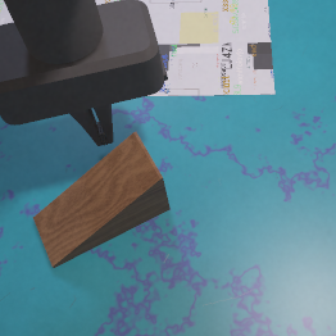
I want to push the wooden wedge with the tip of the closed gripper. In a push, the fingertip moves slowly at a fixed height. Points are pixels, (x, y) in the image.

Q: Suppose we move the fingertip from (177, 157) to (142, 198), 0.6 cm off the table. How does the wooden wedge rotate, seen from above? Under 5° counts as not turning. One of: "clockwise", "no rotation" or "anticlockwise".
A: clockwise
